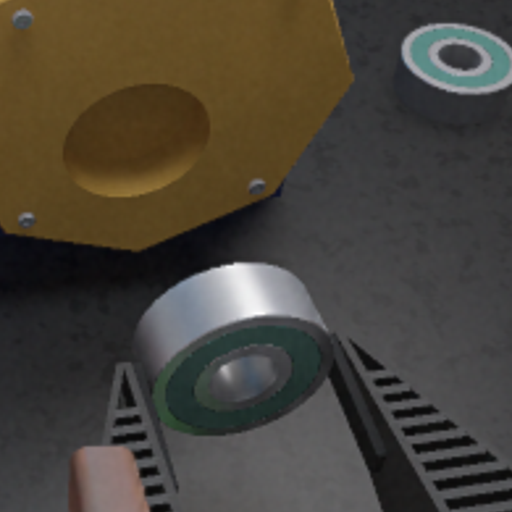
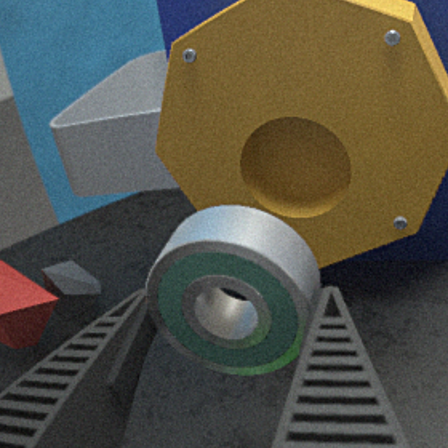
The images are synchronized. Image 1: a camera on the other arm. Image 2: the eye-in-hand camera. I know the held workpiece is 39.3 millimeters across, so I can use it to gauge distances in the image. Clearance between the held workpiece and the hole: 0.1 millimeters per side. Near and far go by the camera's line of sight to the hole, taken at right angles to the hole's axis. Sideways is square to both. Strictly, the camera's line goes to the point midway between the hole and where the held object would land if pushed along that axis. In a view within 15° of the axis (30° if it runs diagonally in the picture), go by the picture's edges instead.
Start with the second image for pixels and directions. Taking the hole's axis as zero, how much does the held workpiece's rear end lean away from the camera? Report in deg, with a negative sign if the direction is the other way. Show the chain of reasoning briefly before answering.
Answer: If it were straight, the held workpiece would be seen about 42° from end-on
It's seen about 40° from end-on
Its rear end leans 42 - 40 = 2° towards the camera, so its leading end points away from the camera
Final answer: -2

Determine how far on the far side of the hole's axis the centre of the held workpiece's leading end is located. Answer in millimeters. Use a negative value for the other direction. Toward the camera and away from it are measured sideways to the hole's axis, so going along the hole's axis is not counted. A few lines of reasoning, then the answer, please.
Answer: The second image: leading end at (241, 276), hole at (294, 169)
The first image: leading end at (221, 327), hole at (136, 143)
Let g be the gap along the axis, d the offset away from the second image's camera, and s the offset to the right in the second image
s ≈ -2.2 mm
In the second image it looks 28.6 mm out along the axis: 0.5 g + 0.86 d + 0.01 s = 28.6
In the first image it looks 43.6 mm out along the axis: 0.71 g + 0.47 d + 0.52 s = 43.6
Solving: g = 66.6 mm, d = -5.5 mm
Final answer: -5.5
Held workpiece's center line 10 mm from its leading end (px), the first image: (236, 363)
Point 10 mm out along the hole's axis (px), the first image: (146, 169)
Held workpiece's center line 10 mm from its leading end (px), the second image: (230, 302)
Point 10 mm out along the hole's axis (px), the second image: (288, 183)
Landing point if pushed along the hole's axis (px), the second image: (295, 153)
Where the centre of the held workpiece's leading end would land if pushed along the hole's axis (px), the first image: (141, 125)

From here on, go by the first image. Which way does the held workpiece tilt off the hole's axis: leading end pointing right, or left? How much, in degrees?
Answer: Left, 2°

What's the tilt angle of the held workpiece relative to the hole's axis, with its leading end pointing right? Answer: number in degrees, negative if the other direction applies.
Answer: -2
